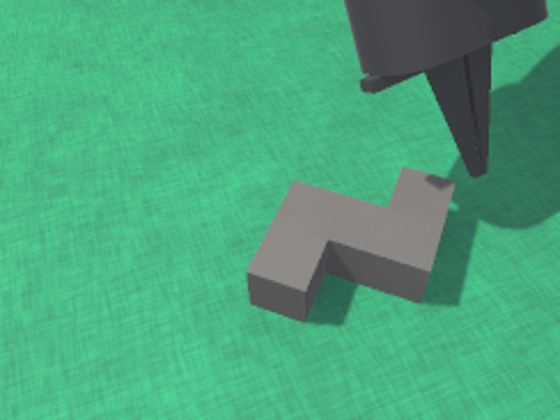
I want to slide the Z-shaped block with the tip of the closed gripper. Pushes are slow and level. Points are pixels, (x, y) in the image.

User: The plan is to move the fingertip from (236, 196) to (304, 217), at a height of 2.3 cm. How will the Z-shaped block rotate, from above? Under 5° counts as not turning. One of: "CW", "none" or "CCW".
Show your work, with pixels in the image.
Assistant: In the image, it goes mostly right.
The center of mass is at (355, 241). Projected to the push's height, it's at (357, 231).
The push's line passes through the center of mass.
Pushing right, through the center of mass, slides it with almost no turn.
Answer: none
